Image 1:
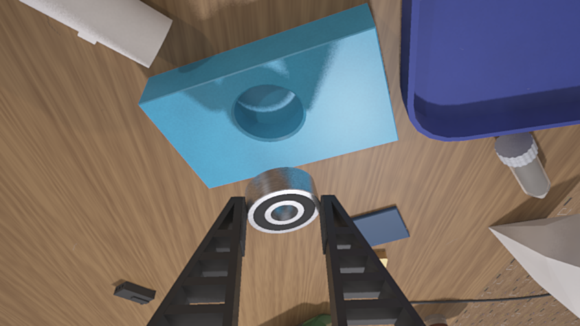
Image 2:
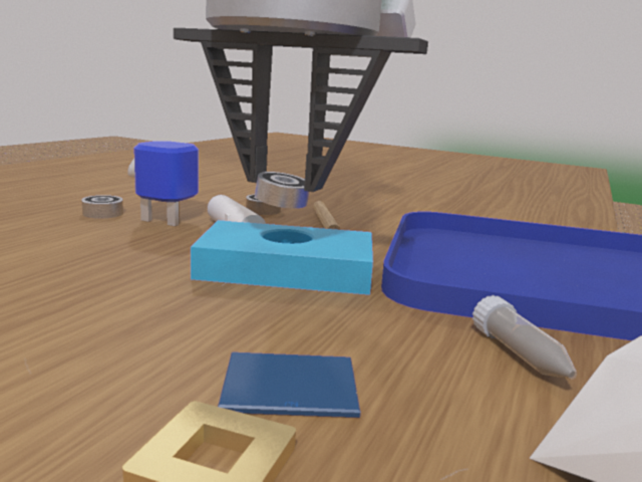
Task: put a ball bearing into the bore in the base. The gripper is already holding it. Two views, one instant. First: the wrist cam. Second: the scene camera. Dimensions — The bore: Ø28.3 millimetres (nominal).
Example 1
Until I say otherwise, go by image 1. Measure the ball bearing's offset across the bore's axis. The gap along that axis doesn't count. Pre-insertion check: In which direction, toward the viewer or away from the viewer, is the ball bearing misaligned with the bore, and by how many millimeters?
Away from the viewer, 18 mm
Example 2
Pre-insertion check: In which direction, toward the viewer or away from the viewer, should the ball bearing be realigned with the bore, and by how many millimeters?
Toward the viewer, 18 mm
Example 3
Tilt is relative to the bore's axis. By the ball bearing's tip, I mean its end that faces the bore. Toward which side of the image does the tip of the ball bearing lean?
Left
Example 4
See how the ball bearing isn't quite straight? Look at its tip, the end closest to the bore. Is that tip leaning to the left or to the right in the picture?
Left
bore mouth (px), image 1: (268, 115)
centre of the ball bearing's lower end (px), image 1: (280, 190)
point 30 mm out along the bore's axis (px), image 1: (267, 171)
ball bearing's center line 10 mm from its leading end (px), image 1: (284, 211)
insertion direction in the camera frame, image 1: [-0.03, -0.73, 0.68]
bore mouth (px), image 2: (287, 235)
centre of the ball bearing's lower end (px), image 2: (281, 199)
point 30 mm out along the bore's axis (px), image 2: (290, 183)
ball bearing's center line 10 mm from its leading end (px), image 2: (284, 180)
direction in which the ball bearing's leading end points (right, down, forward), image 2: [-0.20, 0.92, 0.33]
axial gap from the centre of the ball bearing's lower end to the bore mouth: 0.025 m
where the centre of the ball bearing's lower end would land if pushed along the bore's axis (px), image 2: (279, 244)
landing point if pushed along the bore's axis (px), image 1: (280, 146)
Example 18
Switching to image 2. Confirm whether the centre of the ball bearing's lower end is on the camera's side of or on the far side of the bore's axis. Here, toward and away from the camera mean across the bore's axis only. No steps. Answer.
camera's side
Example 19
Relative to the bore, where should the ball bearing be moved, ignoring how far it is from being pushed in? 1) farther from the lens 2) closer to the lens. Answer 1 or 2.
1
